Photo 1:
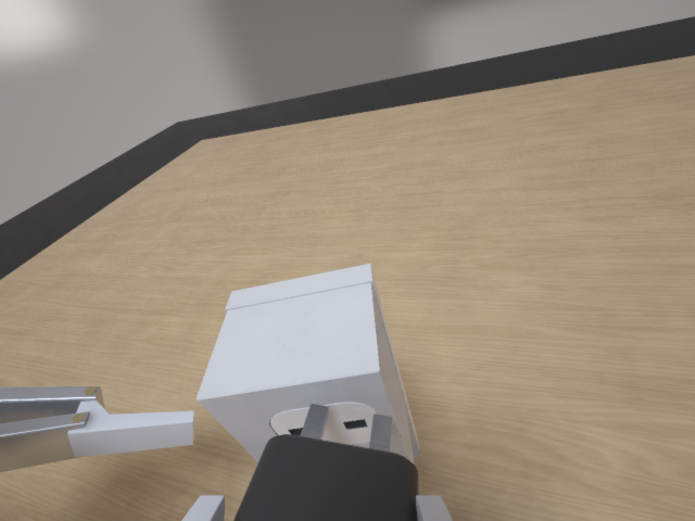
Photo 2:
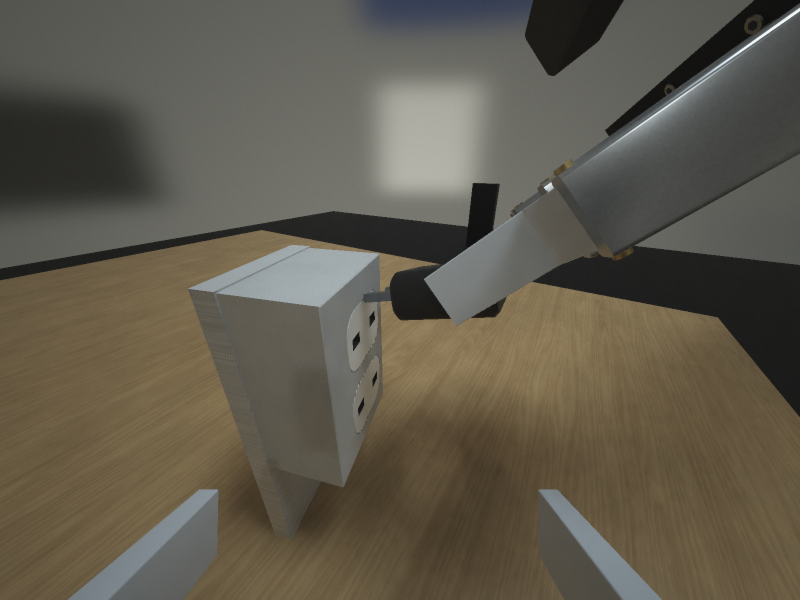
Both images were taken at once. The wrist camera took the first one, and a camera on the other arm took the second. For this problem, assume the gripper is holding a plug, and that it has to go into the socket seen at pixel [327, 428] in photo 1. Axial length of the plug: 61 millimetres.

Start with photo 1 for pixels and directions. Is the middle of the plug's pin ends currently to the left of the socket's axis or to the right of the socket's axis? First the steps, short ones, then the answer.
Leading end at (351, 413), socket at (327, 428)
Gap along the axis ≈ 3.0 mm
Pushed straight in, it lands at (350, 404)
Its miss has a component of 23.0 px to the right
Scale that way ≈ 2.71 px/mm
Offset = 23.0 / 2.71 = 8.5 mm
Answer: Right
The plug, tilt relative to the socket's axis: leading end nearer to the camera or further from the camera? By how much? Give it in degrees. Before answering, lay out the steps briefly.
If it were straight, the plug would be seen about 62° from end-on
It's seen about 50° from end-on
Its tail end leans 62 - 50 = 12° nearer to the camera, so its leading end points further from the camera
Answer: 12° further
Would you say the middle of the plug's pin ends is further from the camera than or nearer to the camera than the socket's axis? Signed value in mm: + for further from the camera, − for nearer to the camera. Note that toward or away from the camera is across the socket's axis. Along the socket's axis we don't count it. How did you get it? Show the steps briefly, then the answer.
Photo 1: leading end at (351, 413), socket at (327, 428)
Photo 2: leading end at (377, 293), socket at (364, 329)
Let g be the gap along the axis, d the offset away from photo 1's camera, and s the offset to the right in photo 1
s ≈ 8.5 mm
In photo 1 it looks -4.8 mm out along the axis: 0.9 g + 0.44 d - 0.01 s = -4.8
In photo 2 it looks -18.9 mm across the axis (down is positive): 0.95 d - 0.32 s = -18.9
Solving: g = 3.1 mm, d = -17.0 mm
Answer: -17.0
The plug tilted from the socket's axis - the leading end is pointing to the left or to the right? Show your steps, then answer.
Leading end at (351, 413)
30 mm back along its center line: (332, 504)
If it were straight, that would be at (353, 517)
The difference has a component of 21.2 px to the left
At about 3.65 px/mm, that's 21.2 / 3.65 = 5.8 mm
Its tail end leans asin(5.8 / 30) = 11° that way, so its leading end points to the right
Answer: Right
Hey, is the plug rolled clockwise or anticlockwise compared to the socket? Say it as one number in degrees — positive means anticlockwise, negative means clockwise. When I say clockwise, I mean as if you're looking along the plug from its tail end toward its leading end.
-14
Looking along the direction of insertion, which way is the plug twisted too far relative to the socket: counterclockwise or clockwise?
clockwise
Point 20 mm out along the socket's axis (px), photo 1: (325, 487)
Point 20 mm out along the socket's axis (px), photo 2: (403, 334)
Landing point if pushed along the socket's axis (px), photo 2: (372, 293)
